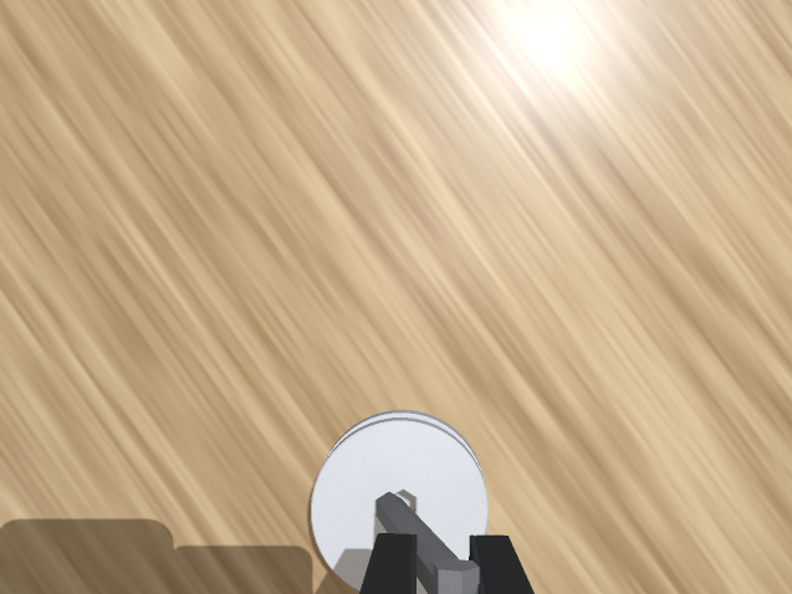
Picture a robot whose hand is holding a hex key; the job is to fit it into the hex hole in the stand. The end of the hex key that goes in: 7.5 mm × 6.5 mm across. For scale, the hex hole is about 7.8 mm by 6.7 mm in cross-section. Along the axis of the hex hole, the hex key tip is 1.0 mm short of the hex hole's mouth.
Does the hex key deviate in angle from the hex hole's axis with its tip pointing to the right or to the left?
left
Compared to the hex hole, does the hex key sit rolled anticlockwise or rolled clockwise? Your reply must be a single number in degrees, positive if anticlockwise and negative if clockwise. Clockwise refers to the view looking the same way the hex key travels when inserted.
1
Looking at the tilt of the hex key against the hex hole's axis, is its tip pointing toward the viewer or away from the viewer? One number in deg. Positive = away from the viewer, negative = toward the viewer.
11
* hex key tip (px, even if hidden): (388, 506)
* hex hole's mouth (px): (402, 505)
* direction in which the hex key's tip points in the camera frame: [-0.22, 0.20, 0.95]
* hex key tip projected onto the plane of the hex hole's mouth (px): (388, 505)
